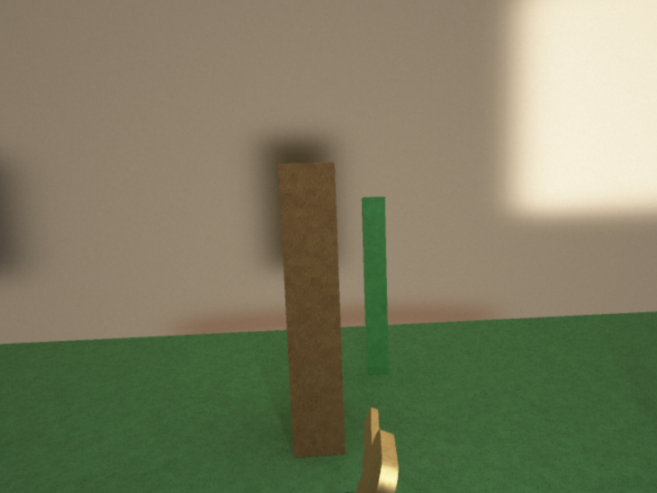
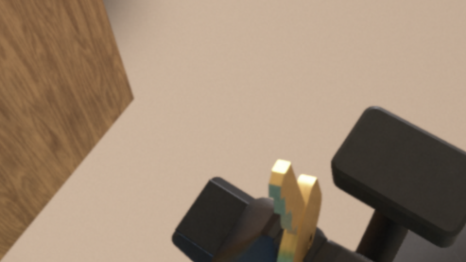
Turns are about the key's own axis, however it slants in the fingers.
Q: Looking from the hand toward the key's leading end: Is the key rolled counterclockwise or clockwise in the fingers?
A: Clockwise
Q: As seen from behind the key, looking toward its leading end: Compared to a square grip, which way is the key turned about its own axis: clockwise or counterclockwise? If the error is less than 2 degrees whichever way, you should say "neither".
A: Clockwise
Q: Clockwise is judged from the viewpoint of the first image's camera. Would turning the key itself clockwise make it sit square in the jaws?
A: No
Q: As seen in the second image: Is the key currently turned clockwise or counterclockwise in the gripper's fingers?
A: Counterclockwise
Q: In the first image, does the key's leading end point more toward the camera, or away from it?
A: Away
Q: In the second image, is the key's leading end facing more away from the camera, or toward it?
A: Toward
